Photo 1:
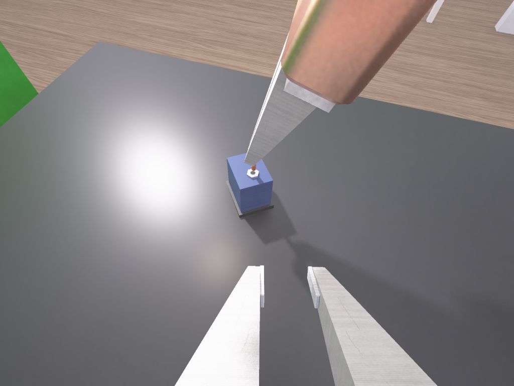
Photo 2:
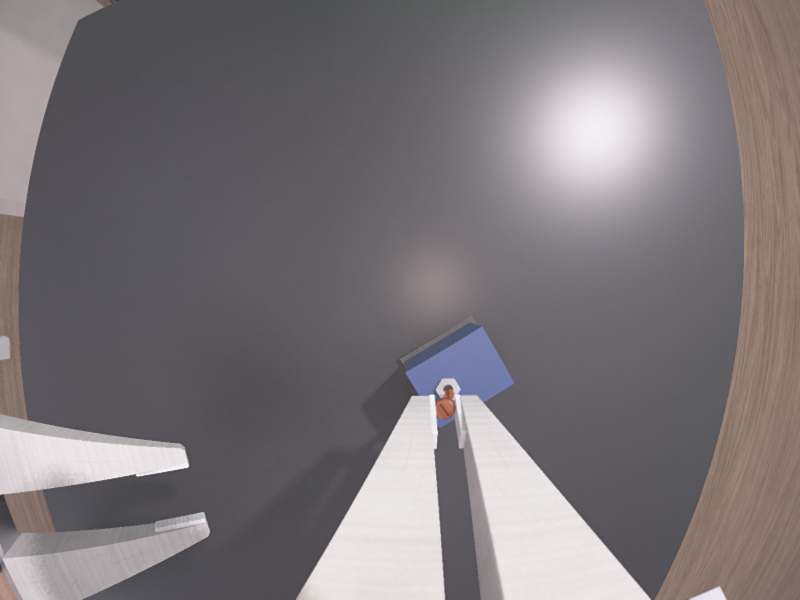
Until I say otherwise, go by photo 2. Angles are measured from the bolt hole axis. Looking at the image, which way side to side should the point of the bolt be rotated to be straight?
Left
